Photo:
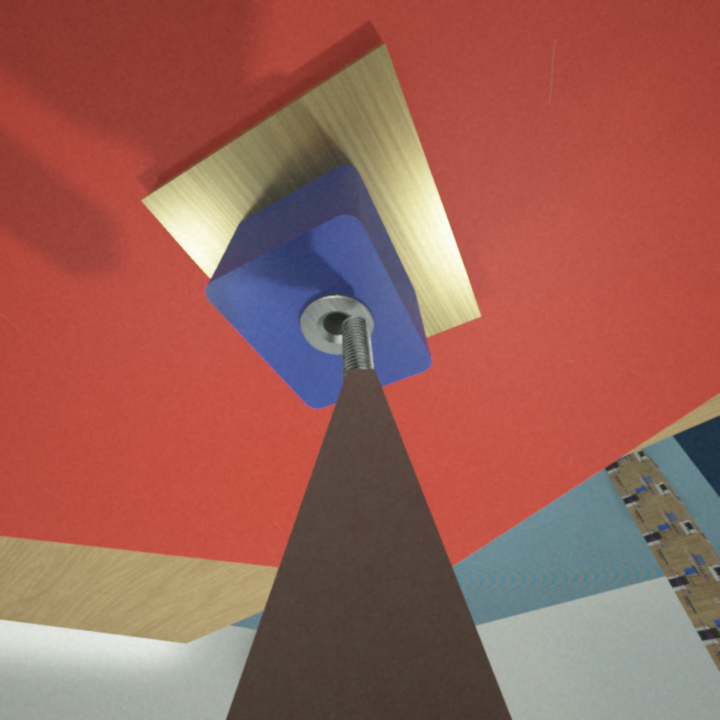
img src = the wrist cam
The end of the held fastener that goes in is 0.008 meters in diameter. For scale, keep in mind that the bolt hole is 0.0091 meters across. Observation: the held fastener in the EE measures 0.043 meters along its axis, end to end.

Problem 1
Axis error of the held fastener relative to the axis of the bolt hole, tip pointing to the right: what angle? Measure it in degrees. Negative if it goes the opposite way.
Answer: -1

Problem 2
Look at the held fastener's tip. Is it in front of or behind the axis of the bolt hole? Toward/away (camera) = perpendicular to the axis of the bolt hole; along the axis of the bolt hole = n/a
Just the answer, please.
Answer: In front

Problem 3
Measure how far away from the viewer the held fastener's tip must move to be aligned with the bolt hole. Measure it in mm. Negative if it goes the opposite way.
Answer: 6.8

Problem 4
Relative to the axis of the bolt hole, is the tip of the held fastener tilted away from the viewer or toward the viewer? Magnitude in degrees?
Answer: 0 degrees
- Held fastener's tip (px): (355, 326)
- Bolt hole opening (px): (337, 327)
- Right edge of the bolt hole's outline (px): (351, 327)
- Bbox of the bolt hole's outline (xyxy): [322, 315, 351, 339]
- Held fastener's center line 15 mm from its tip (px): (357, 362)
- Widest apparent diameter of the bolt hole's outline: 29 px
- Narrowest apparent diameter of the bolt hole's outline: 23 px
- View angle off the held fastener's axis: 38 degrees
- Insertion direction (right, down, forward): [-0.03, -0.68, 0.73]
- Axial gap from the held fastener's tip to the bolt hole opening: 8.0 mm
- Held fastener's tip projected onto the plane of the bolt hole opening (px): (355, 310)
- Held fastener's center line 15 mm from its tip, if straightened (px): (356, 362)
